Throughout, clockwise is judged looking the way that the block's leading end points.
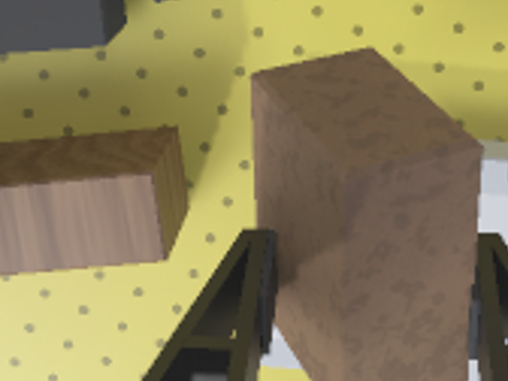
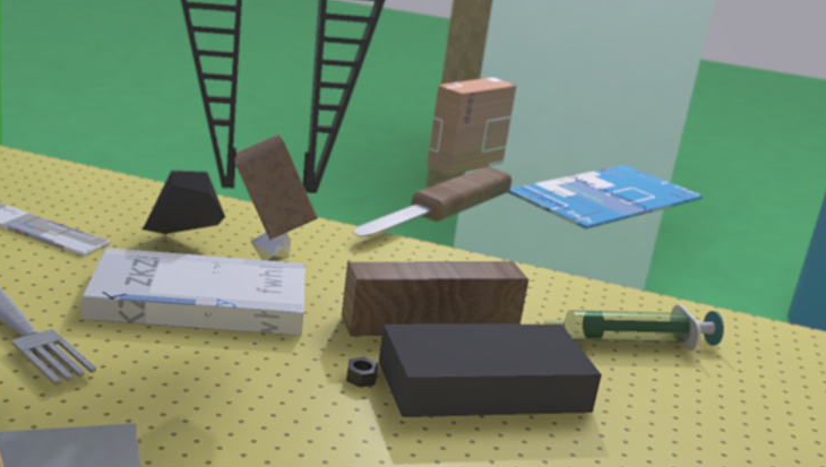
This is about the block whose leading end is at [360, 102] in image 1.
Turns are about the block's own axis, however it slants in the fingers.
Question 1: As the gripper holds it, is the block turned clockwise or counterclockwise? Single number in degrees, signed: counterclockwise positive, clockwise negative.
-27
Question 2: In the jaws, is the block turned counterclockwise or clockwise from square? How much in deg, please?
27 degrees clockwise
